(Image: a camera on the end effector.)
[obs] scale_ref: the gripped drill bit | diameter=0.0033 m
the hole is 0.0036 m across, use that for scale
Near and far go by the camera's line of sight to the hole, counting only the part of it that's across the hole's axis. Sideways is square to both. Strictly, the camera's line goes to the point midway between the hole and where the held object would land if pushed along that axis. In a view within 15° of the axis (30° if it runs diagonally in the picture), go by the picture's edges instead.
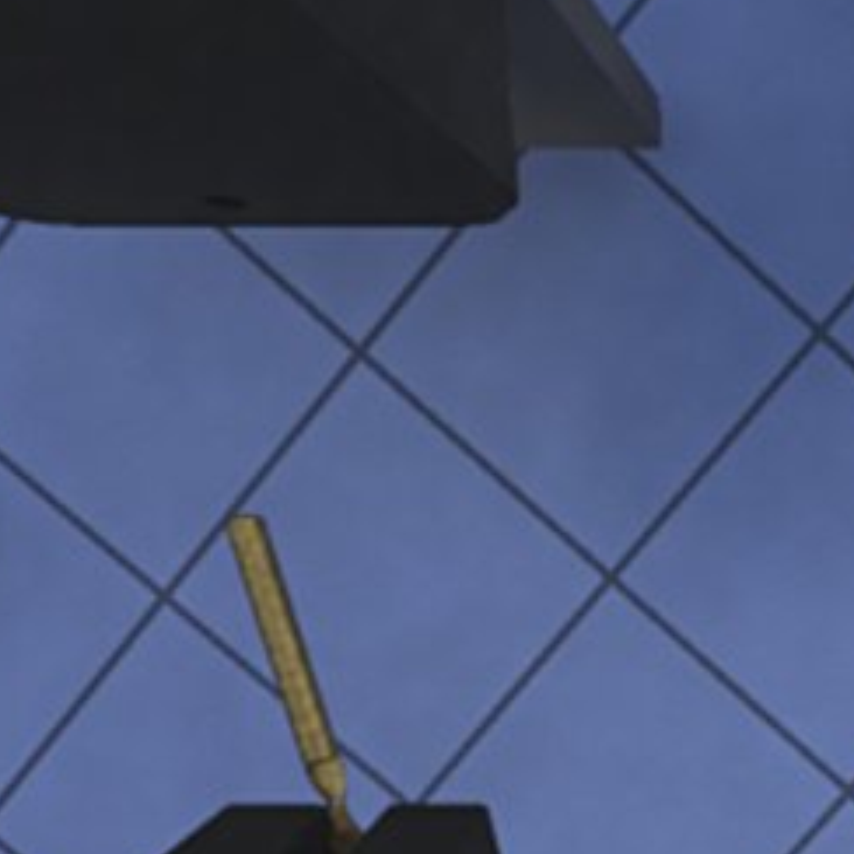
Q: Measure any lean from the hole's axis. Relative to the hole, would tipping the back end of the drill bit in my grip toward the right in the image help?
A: No

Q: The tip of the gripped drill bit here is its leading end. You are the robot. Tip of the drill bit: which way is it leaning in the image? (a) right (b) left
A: b

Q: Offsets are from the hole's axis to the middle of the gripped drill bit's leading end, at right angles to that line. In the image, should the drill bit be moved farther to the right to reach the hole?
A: Yes

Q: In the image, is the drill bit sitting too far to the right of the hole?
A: No

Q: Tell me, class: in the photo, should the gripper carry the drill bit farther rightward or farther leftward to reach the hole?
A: It should carry it farther rightward.

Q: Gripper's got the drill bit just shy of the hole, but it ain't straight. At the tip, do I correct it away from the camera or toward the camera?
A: Toward

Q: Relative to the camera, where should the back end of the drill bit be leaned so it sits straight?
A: Away from the camera

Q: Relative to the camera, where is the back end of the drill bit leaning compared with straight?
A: Toward the camera
